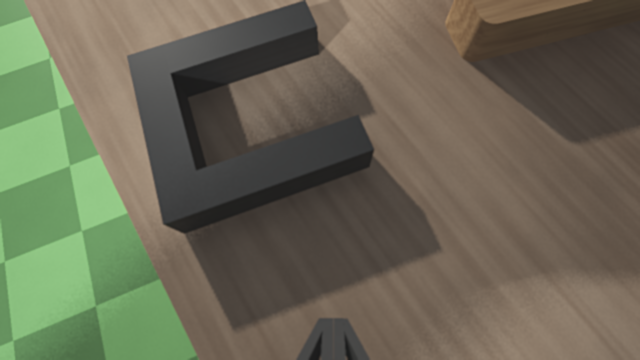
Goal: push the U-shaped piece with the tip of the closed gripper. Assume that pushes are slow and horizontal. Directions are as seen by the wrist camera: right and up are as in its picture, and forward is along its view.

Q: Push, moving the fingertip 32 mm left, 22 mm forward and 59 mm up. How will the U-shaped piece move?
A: It slides along with almost no turn.

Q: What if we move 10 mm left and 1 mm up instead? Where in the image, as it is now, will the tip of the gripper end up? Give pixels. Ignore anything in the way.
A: [302, 323]
